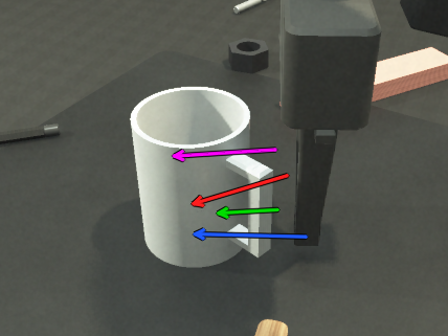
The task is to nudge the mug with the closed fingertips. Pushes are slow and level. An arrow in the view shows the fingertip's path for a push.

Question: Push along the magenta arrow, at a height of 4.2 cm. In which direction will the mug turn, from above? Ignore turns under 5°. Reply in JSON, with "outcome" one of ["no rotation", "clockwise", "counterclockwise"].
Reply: {"outcome": "counterclockwise"}
